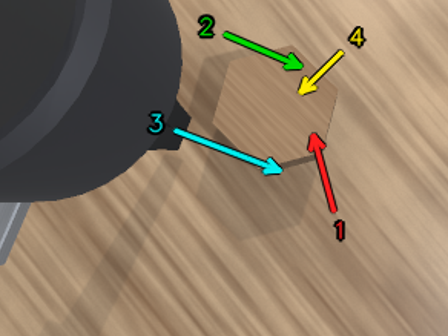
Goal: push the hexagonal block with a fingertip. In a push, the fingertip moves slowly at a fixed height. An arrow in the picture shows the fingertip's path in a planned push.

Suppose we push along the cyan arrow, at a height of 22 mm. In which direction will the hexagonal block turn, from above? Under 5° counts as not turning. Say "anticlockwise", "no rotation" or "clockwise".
anticlockwise
